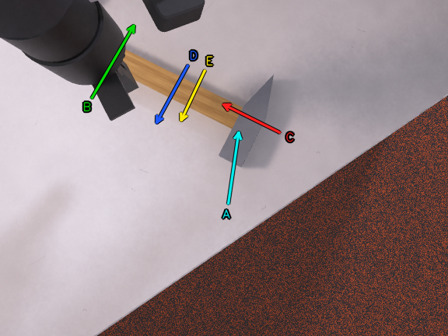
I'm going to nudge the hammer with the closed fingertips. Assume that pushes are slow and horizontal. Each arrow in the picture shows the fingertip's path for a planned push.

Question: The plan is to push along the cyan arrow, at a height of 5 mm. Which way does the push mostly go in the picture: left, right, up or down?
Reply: up

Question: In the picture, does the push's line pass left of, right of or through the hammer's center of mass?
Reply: Through it

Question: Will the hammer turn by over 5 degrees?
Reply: No
